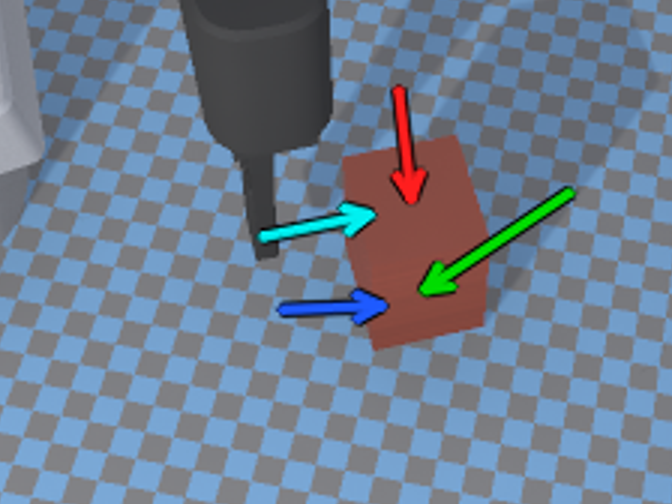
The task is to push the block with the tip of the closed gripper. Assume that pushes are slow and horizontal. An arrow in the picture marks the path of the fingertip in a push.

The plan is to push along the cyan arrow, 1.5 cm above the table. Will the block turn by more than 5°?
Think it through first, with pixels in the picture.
The push goes from [263, 236] to [369, 214].
In the picture, it goes mostly right.
The center of mass is at [414, 243]. Projected to the push's height, it's at [414, 259].
The push's line passes above the center of mass.
Pushing right, above the center of mass, turns it clockwise.
Answer: Yes.
